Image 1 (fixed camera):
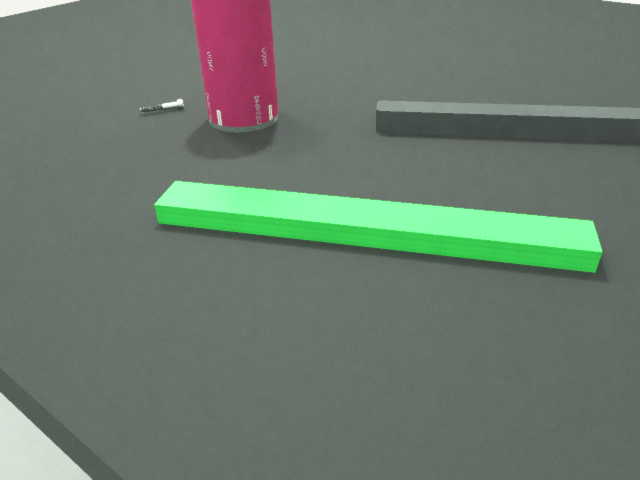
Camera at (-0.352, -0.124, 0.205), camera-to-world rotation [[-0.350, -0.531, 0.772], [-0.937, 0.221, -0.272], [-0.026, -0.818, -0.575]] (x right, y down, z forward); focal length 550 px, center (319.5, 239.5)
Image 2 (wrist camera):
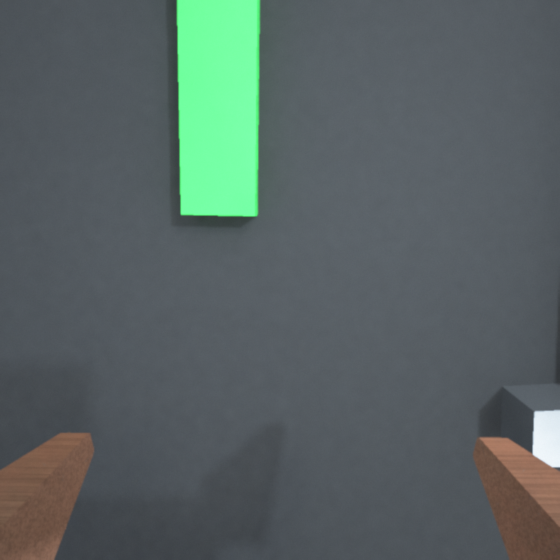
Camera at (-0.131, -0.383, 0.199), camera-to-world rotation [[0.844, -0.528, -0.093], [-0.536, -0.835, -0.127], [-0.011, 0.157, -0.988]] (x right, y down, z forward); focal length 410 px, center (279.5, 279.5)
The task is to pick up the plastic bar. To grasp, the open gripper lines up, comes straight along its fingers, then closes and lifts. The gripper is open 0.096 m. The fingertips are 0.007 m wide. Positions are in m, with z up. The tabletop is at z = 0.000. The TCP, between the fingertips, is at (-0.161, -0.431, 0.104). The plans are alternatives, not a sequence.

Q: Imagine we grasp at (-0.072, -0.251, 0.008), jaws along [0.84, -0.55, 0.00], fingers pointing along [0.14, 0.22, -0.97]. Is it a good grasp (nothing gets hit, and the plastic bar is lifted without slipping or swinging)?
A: Yes

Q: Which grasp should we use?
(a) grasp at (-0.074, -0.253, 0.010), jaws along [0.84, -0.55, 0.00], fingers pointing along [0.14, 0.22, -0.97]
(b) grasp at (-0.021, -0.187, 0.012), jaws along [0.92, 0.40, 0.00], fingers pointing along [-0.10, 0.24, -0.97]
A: (a)

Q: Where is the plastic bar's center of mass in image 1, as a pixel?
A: (364, 222)

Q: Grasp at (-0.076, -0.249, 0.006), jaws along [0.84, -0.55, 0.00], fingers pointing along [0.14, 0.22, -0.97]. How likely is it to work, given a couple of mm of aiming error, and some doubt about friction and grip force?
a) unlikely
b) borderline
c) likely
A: c

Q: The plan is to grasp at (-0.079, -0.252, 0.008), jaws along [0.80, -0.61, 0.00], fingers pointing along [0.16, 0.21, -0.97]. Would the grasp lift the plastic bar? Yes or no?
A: Yes

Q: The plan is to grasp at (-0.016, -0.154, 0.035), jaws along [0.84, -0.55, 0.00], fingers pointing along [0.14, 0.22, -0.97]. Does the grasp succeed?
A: No

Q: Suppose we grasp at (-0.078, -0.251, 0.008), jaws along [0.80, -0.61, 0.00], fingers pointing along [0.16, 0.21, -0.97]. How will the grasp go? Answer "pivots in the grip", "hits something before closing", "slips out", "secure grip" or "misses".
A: secure grip

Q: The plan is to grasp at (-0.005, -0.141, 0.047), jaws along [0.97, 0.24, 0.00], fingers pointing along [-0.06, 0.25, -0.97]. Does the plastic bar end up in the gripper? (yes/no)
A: no

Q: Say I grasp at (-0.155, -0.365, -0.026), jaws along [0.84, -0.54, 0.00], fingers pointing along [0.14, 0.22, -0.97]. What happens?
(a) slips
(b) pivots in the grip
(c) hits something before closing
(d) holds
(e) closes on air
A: c

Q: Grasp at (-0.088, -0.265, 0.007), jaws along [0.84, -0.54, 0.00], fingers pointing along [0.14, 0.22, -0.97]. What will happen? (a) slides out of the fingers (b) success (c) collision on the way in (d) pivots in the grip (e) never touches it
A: b
